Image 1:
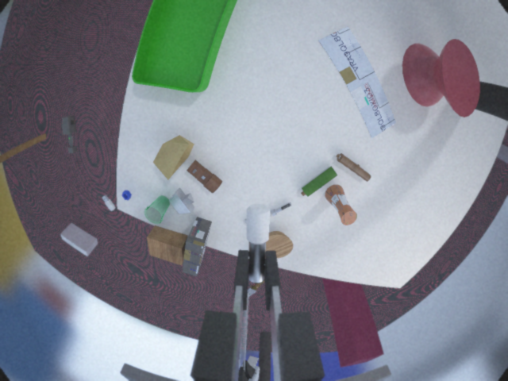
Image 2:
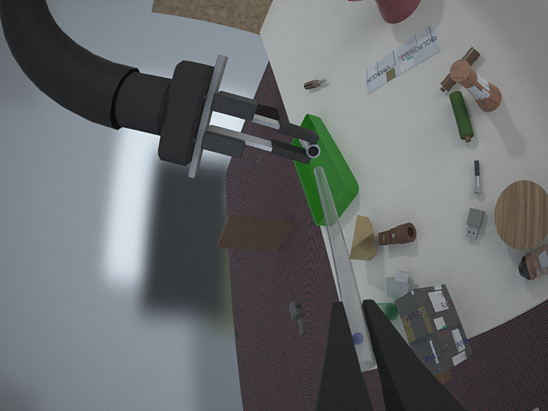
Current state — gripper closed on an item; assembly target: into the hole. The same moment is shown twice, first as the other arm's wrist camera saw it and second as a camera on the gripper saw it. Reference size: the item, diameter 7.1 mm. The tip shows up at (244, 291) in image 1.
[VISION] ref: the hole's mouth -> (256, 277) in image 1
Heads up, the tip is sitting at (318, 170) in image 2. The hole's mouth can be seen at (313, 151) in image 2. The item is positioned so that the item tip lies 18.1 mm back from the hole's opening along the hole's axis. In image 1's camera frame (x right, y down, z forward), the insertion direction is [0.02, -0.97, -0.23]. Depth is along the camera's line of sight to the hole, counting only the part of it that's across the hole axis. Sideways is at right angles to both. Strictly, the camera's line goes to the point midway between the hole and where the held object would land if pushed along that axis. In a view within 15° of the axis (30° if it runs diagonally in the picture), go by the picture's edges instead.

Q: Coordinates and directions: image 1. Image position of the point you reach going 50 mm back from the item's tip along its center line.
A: (243, 328)

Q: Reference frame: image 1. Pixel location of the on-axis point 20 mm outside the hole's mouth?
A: (255, 296)

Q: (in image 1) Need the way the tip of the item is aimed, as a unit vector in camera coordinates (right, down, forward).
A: [0.05, -0.98, -0.19]

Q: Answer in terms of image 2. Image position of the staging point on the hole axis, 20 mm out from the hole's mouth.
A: (317, 158)

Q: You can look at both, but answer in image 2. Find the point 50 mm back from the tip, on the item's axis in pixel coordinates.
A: (327, 202)

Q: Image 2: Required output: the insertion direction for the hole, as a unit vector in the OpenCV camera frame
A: [0.00, -0.46, 0.89]

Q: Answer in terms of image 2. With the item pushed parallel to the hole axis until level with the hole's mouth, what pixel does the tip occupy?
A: (315, 162)

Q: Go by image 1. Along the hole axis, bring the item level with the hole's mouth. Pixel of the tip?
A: (244, 273)

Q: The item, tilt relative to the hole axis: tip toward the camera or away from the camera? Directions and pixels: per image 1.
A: away

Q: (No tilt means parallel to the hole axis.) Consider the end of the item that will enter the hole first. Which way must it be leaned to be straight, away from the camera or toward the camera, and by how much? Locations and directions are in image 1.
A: Toward the camera, 2°

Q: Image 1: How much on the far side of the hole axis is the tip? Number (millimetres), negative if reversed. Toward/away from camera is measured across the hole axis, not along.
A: 4.9

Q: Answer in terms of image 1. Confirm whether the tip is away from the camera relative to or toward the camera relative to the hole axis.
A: away
